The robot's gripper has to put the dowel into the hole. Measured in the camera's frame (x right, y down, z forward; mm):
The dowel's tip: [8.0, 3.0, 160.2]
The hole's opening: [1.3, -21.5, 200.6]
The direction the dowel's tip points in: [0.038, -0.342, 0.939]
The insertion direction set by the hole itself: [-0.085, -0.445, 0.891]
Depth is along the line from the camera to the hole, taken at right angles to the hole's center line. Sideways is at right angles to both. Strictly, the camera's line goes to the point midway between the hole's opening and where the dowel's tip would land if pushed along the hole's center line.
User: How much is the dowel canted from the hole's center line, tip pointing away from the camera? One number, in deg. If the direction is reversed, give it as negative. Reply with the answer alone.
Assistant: 8

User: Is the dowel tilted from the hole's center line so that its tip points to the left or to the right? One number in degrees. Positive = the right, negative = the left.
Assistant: 5

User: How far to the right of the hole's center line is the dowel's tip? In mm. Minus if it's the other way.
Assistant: 1.6

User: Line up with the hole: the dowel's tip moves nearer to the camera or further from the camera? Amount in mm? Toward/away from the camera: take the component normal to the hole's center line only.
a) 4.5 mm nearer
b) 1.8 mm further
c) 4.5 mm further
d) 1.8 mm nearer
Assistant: a
